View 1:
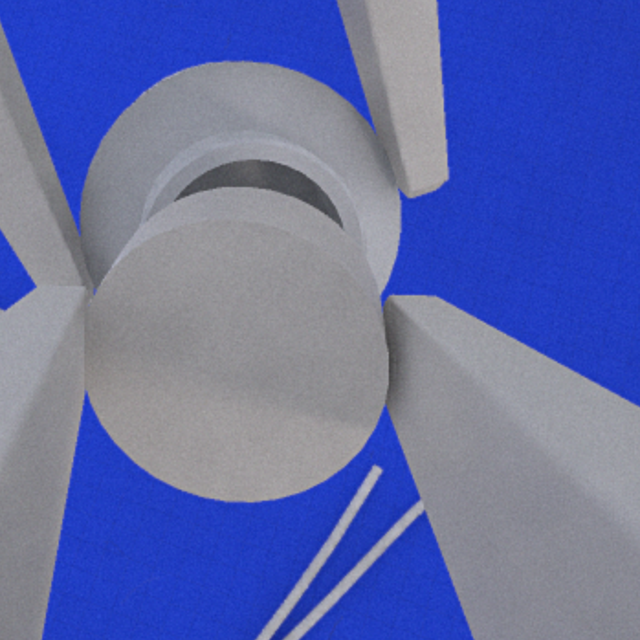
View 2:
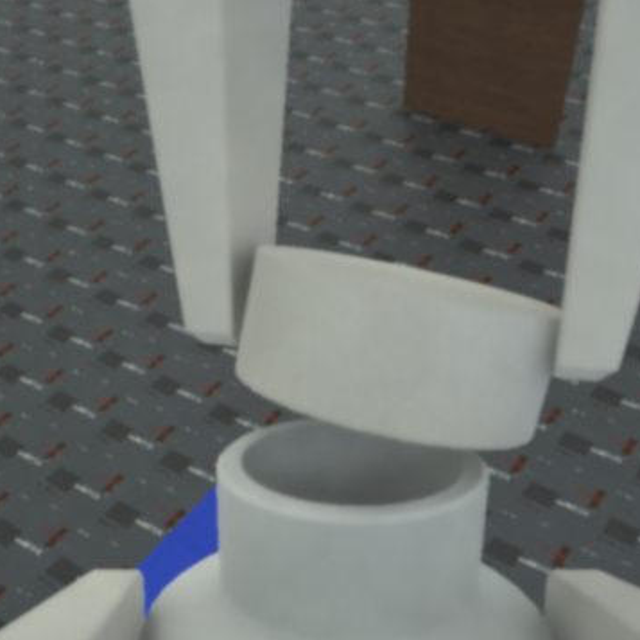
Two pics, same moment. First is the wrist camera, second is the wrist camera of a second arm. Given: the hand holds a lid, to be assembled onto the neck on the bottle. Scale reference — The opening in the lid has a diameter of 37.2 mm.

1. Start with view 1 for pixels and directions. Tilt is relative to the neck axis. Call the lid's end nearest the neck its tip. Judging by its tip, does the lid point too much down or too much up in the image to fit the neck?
up

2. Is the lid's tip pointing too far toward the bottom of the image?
No

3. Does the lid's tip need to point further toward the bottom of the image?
Yes

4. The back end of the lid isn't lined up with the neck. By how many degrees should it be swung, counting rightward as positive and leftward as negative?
+9.1°

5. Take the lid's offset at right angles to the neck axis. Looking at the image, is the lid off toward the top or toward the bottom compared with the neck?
It's off toward the bottom of the image.

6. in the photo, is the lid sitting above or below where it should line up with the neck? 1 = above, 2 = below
2

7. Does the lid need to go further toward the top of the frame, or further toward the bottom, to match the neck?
Further toward the top

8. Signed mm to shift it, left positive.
-1.9 mm

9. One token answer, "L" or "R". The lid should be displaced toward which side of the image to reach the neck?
R

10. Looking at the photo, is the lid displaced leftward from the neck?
Yes
